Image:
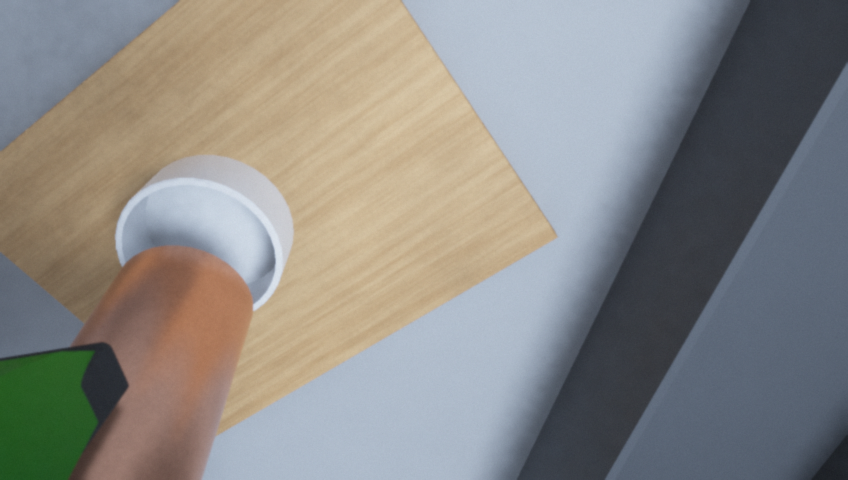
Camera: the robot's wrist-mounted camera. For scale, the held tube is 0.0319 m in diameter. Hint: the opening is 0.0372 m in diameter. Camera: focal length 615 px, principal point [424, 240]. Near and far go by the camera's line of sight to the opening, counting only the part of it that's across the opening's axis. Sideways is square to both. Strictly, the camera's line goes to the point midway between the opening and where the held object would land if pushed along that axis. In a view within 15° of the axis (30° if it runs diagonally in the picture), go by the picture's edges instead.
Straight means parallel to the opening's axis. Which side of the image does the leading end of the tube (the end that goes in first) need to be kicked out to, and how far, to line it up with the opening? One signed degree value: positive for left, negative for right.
-4°
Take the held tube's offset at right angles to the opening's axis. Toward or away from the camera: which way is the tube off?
Away from the camera
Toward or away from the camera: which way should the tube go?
Toward the camera
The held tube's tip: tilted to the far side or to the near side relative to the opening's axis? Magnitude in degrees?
3° to the near side
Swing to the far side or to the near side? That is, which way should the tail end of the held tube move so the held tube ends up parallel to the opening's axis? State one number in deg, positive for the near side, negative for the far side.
3
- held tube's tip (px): [185, 301]
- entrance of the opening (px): [199, 255]
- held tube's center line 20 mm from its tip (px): [157, 360]
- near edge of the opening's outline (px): [234, 197]
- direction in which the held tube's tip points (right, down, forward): [-0.04, -0.53, 0.85]
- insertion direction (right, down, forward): [-0.02, -0.46, 0.89]
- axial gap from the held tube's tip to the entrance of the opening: 10 mm
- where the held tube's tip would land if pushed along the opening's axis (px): [197, 280]
